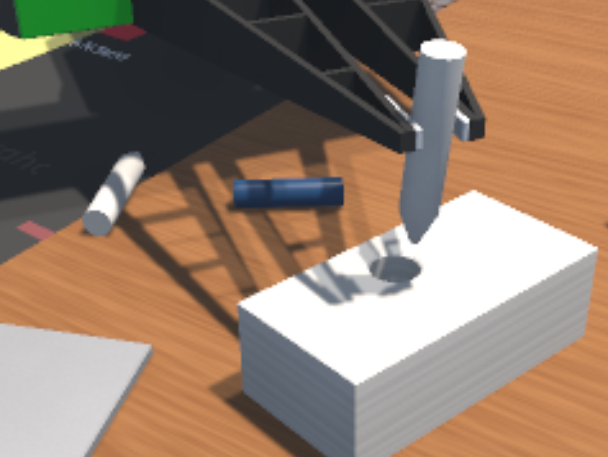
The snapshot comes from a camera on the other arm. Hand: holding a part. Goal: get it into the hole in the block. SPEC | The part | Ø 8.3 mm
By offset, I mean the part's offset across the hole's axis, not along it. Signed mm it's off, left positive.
-3.8 mm
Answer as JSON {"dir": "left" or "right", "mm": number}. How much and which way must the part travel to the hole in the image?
{"dir": "left", "mm": 3.8}
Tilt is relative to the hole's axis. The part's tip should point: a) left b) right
b
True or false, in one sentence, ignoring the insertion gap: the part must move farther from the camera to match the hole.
True, it must move farther from the camera.
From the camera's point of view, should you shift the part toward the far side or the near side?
The far side
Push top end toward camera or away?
away
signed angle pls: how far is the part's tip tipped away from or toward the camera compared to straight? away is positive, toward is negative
+3°
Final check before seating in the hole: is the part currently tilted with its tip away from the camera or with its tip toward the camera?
It is tilted with its tip 3° away from the camera.
